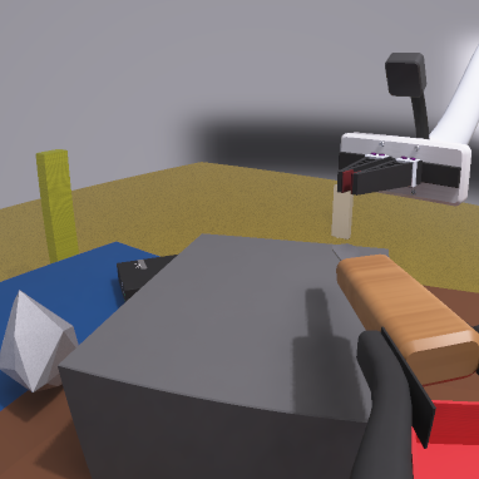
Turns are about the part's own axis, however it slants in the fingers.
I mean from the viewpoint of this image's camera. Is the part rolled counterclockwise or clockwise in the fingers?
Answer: counterclockwise

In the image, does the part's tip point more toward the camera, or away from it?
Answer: away
